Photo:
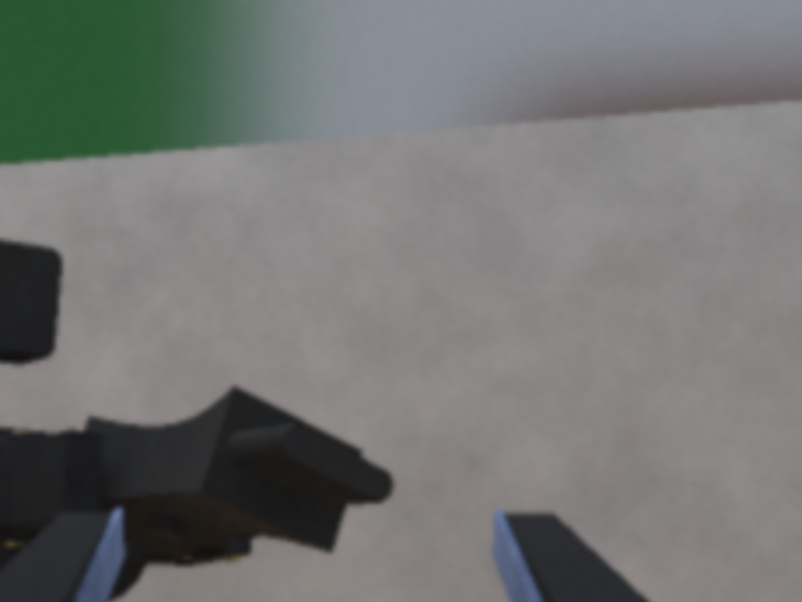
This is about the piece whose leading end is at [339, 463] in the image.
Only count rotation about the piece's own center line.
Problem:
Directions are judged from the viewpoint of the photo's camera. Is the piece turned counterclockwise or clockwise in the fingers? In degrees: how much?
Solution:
17.2 degrees clockwise

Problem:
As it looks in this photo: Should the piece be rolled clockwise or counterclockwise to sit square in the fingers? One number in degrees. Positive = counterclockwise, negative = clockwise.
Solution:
17.2

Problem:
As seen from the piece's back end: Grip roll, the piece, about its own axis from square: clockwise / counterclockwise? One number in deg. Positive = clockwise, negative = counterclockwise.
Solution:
-17.2
